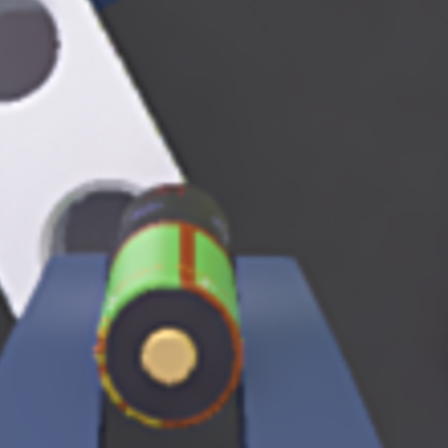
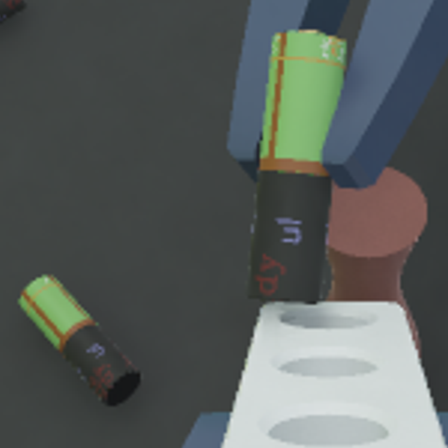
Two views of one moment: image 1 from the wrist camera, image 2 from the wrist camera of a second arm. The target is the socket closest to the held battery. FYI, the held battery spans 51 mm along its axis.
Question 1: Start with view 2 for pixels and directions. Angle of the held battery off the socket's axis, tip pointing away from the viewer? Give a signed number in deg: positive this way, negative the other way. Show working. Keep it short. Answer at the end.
If it were straight, the held battery would be seen about 78° from end-on
It's seen about 86° from end-on
Its tail end leans 86 - 78 = 8° away from the viewer, so its tip points toward the viewer
=> -8
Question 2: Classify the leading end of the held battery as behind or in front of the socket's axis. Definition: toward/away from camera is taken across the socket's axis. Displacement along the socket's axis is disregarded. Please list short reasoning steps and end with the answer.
Tip at (283, 300), socket at (328, 317)
Gap along the axis ≈ 2.7 mm
Pushed straight in, it lands at (283, 314)
Its miss has a component of 3.3 px away from the viewer
Scale that way ≈ 1.19 px/mm
Offset = 3.3 / 1.19 = 2.8 mm
=> behind
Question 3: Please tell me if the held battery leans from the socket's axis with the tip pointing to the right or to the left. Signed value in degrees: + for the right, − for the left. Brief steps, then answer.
Tip at (283, 300)
50 mm back along its center line: (310, 38)
If it were straight, that would be at (283, 33)
The difference has a component of 26.6 px to the right
At about 5.27 px/mm, that's 26.6 / 5.27 = 5.0 mm
Its tail end leans asin(5.0 / 50) = 6° that way, so its tip points to the left
=> -6
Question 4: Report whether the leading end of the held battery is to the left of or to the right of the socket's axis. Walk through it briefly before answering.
Tip at (283, 300), socket at (328, 317)
Gap along the axis ≈ 2.7 mm
Pushed straight in, it lands at (283, 314)
Its miss has a component of 45.0 px to the left
Scale that way ≈ 5.37 px/mm
Offset = 45.0 / 5.37 = 8.4 mm
=> left
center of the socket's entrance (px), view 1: (108, 250)
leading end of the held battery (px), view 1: (174, 237)
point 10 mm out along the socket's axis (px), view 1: (105, 254)
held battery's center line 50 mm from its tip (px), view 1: (169, 354)
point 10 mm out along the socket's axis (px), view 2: (328, 263)
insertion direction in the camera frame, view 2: [0.00, 1.00, 0.02]
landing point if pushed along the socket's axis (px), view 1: (173, 236)
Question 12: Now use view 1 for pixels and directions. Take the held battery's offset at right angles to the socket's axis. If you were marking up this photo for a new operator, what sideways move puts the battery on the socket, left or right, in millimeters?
Left, 8.6 mm
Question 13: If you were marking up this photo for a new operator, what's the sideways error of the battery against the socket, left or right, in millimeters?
Right, 8.6 mm
